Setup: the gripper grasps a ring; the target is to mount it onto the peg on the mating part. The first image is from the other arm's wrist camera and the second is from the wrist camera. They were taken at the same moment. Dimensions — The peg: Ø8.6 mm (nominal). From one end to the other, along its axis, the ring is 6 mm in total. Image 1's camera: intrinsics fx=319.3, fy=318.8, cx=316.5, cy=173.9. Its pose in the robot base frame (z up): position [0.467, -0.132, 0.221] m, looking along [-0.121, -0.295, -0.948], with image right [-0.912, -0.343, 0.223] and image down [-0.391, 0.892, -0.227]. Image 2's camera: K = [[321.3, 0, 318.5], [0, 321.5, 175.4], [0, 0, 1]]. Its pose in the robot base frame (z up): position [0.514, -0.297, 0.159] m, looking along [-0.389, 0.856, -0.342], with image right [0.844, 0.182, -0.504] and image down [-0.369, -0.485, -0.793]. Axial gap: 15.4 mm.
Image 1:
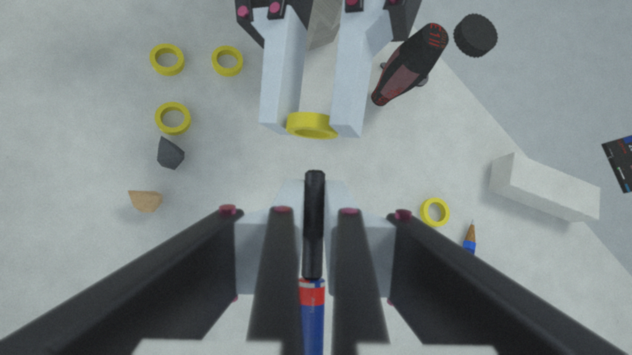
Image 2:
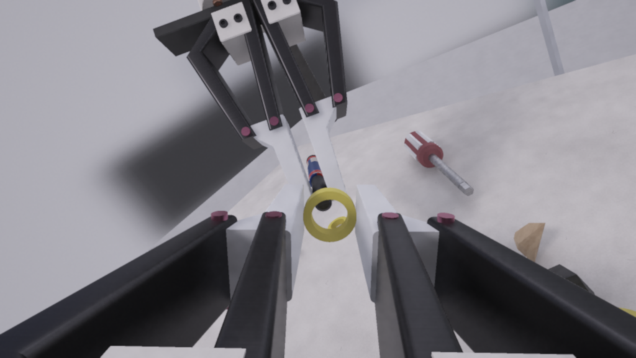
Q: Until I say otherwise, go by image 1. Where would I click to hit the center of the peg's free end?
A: [315, 170]
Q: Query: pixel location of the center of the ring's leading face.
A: [311, 133]
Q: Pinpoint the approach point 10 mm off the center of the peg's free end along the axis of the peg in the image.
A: [315, 147]
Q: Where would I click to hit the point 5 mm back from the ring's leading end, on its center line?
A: [313, 122]
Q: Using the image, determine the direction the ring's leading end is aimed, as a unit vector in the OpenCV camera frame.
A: [-0.11, 0.99, -0.08]
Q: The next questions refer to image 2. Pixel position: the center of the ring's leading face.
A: [329, 212]
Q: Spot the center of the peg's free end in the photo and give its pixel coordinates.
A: [323, 203]
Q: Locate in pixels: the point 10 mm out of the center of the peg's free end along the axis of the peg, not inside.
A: [324, 210]
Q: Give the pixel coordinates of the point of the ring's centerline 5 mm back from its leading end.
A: [329, 216]
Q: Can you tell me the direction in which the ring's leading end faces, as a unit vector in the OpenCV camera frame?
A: [0.02, -0.22, 0.97]
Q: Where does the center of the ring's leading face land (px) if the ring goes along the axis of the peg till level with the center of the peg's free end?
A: [326, 201]
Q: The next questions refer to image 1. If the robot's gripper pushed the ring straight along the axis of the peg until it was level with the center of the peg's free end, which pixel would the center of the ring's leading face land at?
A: [310, 170]
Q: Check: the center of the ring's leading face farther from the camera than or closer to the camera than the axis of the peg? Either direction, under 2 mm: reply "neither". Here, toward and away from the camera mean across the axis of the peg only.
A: neither
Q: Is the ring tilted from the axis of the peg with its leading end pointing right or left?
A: Left
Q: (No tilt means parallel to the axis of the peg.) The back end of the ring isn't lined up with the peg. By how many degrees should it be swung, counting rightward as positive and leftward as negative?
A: -4°
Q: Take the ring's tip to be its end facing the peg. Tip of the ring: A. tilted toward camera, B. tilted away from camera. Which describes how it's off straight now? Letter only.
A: B
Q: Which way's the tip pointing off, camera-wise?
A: Away from the camera.
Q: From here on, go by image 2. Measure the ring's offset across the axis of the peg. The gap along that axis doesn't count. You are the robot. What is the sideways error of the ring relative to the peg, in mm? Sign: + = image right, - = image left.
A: +1.8 mm
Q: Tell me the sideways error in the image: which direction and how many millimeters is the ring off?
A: Right, 1.8 mm
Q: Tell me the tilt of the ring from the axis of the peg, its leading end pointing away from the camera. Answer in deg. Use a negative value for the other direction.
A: 1
